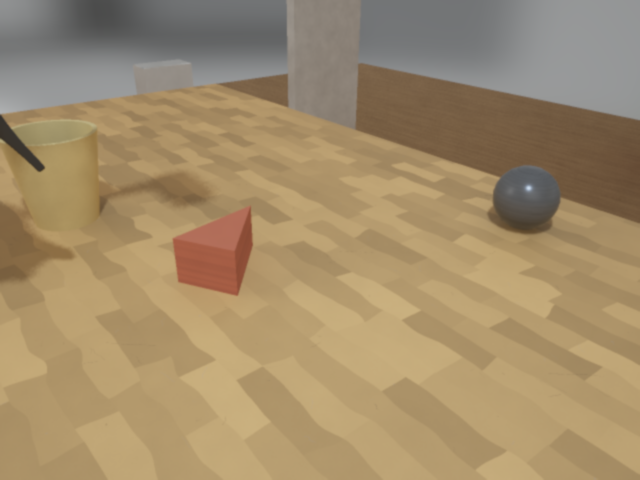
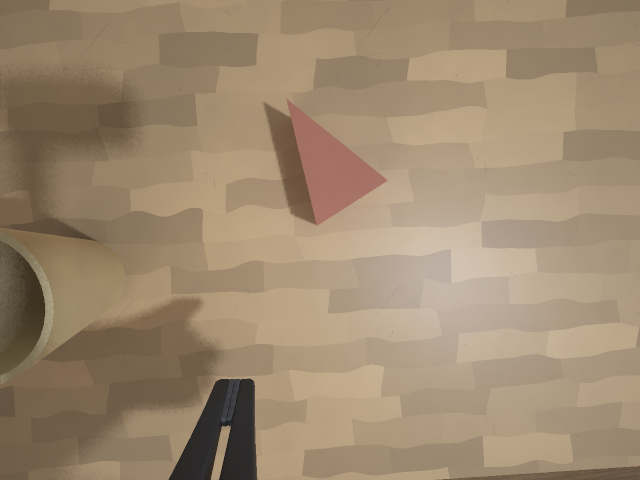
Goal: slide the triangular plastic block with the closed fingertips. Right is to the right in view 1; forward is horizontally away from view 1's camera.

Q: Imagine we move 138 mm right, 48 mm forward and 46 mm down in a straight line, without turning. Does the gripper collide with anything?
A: No
